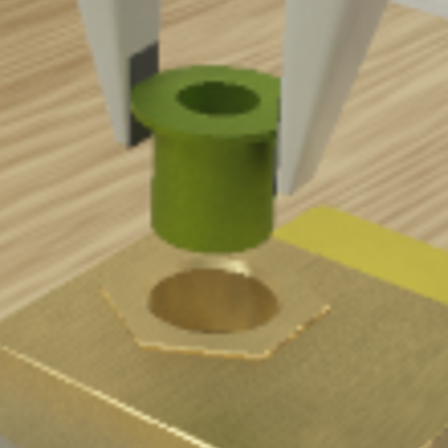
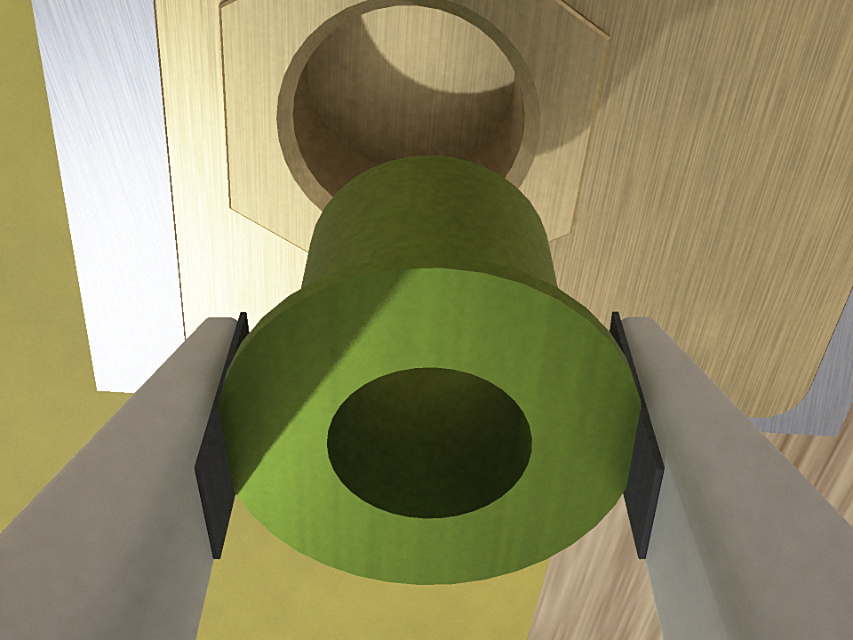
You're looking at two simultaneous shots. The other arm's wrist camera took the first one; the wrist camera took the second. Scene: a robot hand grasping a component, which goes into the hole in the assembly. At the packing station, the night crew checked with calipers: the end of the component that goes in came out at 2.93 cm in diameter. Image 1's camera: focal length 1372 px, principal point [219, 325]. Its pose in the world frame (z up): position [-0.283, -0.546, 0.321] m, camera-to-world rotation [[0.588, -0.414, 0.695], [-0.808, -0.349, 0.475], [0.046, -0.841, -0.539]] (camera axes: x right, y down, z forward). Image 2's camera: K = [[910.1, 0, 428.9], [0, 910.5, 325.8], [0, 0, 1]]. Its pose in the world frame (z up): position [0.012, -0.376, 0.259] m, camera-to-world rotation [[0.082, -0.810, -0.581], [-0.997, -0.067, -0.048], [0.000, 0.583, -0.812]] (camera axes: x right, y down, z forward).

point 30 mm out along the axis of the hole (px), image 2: [403, 238]
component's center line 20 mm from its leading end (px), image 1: [216, 147]
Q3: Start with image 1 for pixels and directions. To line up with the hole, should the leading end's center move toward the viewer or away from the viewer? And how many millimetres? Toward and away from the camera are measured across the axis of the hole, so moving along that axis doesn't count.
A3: 8 mm away
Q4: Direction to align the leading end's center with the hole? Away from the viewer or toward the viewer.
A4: away
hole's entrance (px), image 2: [408, 129]
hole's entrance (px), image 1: [213, 294]
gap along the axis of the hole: 24 mm
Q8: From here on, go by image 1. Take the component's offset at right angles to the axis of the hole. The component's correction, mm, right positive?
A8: 1 mm
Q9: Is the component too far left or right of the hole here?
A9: left
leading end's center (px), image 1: [212, 223]
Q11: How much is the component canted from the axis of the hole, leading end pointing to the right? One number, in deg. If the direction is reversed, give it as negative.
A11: 0.0
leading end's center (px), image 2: [429, 266]
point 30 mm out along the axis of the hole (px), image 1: [218, 187]
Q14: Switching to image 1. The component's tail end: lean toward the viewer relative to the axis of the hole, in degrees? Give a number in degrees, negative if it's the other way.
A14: 0.0
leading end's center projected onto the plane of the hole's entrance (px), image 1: [208, 310]
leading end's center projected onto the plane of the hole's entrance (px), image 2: [429, 176]
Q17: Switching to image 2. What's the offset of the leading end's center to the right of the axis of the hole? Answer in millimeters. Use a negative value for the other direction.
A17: 3
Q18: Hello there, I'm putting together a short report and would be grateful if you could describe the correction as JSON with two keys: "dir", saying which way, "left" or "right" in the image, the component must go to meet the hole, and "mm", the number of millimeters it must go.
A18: {"dir": "left", "mm": 3}
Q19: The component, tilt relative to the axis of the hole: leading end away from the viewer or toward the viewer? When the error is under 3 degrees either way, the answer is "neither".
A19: neither
